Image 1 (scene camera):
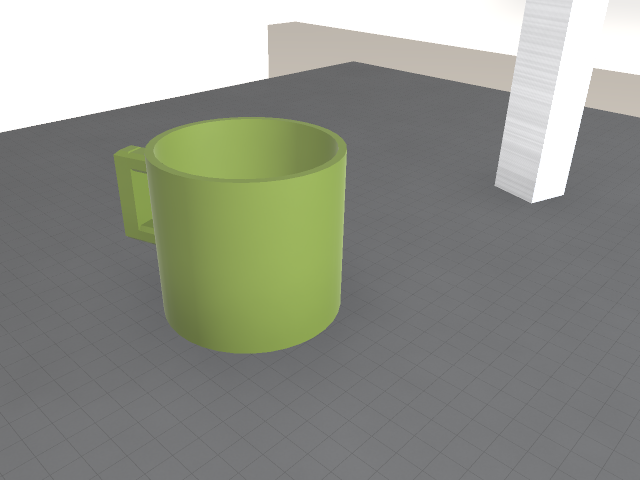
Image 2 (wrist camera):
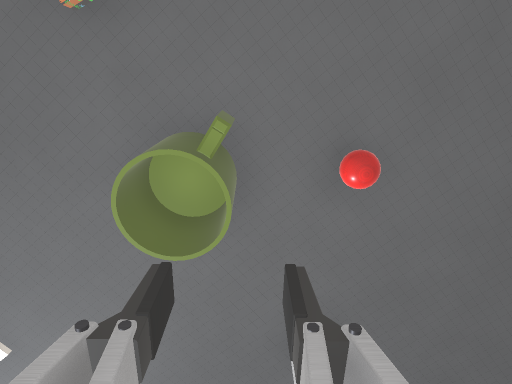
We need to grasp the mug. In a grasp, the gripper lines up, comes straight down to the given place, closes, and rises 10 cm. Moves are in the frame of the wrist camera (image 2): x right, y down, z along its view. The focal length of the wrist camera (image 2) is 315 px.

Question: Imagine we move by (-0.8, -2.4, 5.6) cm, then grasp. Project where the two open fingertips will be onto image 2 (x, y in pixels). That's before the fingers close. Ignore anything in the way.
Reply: (182, 222) and (264, 224)

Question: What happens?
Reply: The fingers miss it, and close on air.

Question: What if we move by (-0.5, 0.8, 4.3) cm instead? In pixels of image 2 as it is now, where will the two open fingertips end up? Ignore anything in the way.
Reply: (182, 274) and (269, 276)

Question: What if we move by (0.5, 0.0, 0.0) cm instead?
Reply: (183, 282) and (293, 284)

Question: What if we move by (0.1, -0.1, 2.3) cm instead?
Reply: (186, 269) and (282, 271)
